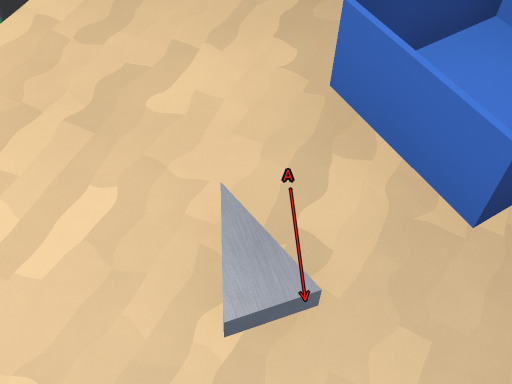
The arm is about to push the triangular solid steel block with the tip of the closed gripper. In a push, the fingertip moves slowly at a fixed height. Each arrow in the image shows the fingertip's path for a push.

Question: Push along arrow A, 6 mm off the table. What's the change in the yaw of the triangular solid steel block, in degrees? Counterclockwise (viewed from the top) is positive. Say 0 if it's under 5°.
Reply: -19
